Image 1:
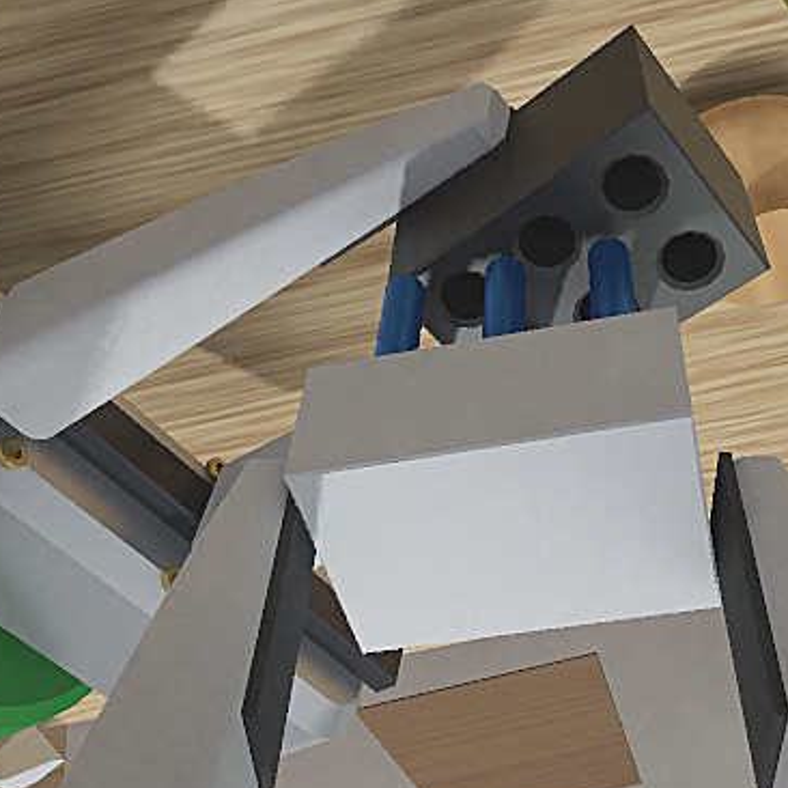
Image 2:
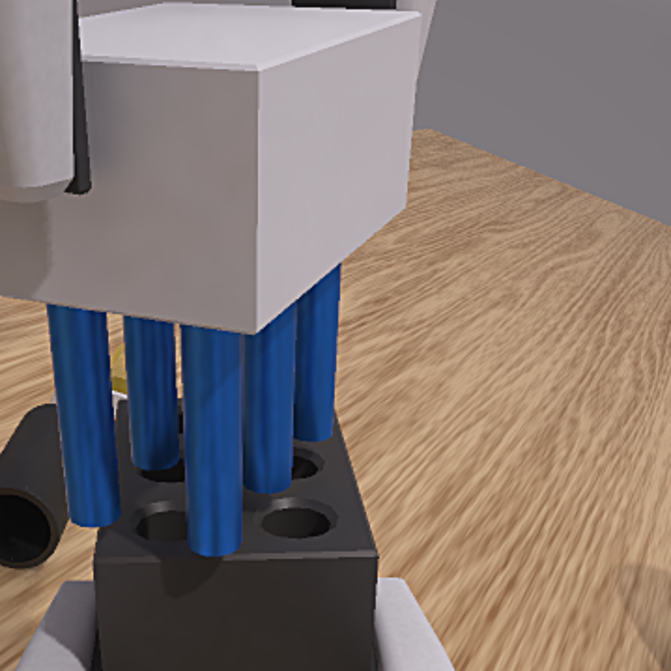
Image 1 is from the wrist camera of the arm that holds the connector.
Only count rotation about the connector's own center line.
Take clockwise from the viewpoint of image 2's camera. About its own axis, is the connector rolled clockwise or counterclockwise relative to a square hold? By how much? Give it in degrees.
Counterclockwise, 12°
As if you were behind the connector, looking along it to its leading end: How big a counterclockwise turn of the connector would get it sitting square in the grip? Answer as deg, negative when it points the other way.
-12
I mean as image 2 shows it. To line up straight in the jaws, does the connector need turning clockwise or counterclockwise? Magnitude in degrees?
Clockwise, 12°
